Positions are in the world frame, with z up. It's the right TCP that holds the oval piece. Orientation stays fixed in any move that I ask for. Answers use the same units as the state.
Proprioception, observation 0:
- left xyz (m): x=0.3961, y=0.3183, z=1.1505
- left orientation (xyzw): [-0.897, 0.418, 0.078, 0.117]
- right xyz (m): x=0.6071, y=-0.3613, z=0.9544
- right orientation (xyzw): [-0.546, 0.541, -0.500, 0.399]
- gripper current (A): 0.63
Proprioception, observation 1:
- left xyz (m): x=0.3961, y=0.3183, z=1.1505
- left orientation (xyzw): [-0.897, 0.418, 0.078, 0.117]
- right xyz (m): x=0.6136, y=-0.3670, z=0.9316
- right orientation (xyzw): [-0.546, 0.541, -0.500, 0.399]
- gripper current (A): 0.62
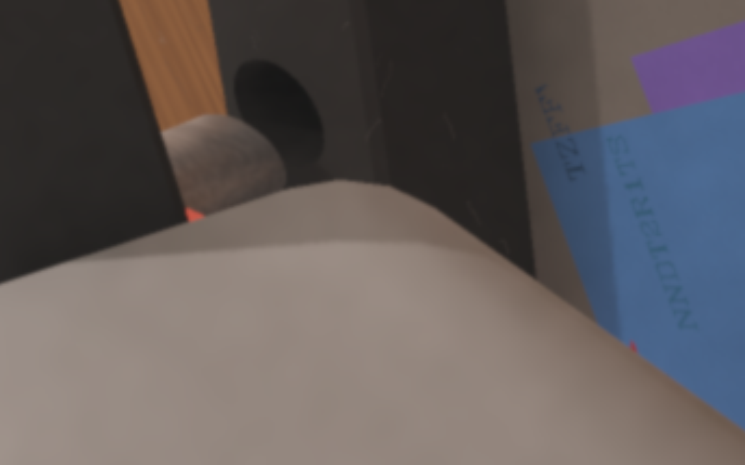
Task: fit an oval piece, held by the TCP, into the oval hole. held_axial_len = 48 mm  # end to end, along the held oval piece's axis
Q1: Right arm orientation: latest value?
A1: [-0.546, 0.541, -0.500, 0.399]

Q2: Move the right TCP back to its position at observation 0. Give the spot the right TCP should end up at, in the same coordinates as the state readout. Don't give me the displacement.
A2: x=0.6071, y=-0.3613, z=0.9544
